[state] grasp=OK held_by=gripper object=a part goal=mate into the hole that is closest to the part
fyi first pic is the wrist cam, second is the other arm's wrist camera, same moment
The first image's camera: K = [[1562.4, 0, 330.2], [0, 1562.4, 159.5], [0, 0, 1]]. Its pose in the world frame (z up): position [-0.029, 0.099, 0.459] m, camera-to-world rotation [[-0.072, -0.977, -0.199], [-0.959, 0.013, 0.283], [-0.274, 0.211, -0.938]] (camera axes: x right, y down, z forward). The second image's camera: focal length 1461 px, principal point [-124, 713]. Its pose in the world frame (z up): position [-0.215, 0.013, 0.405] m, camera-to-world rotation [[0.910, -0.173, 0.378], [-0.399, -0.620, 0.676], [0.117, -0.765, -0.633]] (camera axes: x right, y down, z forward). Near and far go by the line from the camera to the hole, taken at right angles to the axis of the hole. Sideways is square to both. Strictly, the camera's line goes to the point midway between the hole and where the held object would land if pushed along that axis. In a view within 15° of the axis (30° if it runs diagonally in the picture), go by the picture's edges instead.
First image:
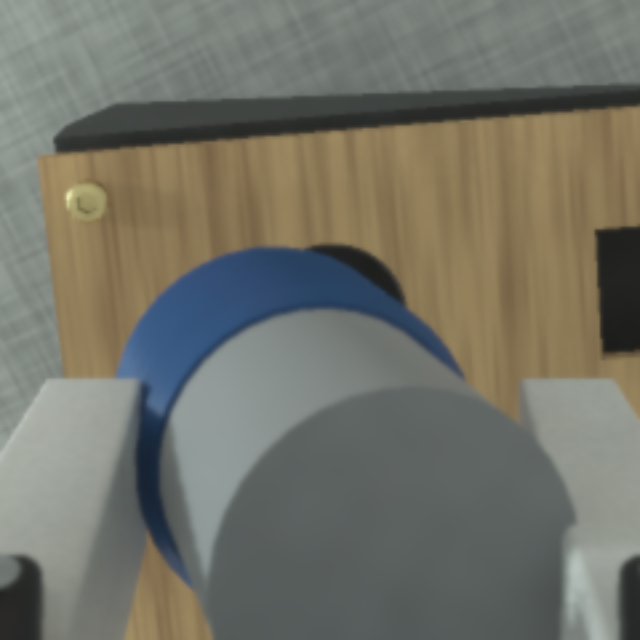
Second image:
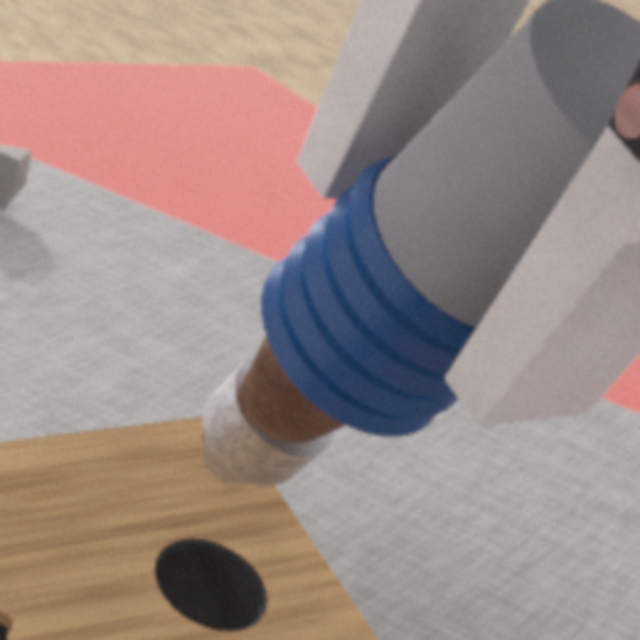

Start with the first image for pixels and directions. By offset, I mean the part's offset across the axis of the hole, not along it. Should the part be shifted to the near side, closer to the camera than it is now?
No
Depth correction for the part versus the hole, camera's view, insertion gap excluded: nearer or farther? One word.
farther
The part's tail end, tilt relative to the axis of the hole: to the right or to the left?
right
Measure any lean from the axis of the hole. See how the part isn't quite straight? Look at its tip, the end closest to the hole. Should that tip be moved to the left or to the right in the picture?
Right
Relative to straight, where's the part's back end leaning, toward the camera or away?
It's leaning toward the camera.
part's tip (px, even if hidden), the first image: [216, 328]
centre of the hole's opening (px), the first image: [332, 316]
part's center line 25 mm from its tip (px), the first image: [258, 385]
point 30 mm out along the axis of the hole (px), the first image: [332, 404]
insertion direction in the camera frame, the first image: [0.00, -0.20, 0.98]
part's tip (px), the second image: [223, 462]
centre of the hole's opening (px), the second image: [211, 584]
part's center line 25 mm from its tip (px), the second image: [329, 364]
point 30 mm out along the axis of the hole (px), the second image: [303, 440]
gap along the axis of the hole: 1.24 cm
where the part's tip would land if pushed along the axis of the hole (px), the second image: [190, 518]
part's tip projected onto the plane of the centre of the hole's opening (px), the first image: [224, 297]
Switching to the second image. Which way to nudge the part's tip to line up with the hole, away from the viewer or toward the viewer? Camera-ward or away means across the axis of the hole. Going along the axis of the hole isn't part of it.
toward
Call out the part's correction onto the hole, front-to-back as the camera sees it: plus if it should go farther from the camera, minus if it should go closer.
-10.5 mm
